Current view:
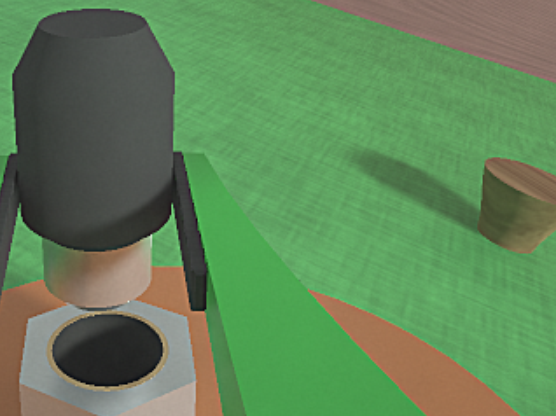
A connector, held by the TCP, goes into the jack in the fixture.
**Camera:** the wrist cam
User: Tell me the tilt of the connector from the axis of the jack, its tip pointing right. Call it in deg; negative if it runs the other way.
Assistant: 0
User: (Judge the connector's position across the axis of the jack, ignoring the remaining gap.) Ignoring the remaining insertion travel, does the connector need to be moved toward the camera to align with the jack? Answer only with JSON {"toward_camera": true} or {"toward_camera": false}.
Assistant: {"toward_camera": true}
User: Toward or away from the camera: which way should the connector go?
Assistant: Toward the camera
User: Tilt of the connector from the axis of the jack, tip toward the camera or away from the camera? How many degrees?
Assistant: toward, 1°
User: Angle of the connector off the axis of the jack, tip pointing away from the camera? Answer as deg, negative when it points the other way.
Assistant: -1
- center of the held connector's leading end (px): (97, 289)
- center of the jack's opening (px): (107, 348)
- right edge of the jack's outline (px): (163, 346)
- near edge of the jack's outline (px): (108, 387)
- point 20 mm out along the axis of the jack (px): (105, 234)
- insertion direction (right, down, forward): [0.01, 0.91, 0.42]
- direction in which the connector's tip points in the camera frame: [0.01, 0.91, 0.41]
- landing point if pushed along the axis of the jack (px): (99, 333)
